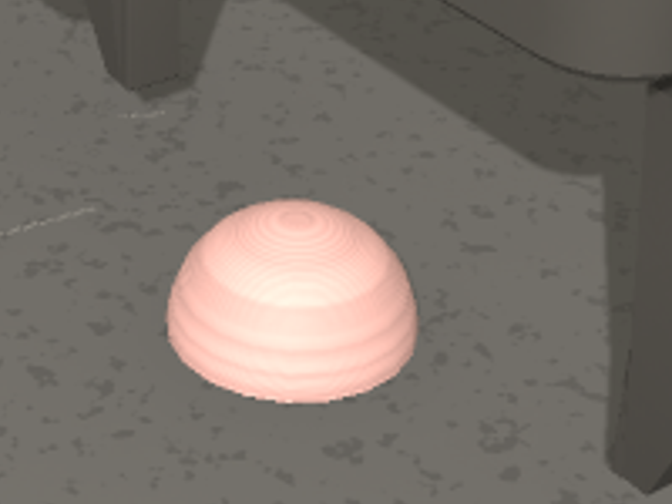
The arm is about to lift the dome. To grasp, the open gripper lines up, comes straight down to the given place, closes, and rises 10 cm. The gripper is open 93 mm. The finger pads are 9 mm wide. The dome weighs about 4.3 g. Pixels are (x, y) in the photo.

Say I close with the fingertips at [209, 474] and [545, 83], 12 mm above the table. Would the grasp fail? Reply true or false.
true
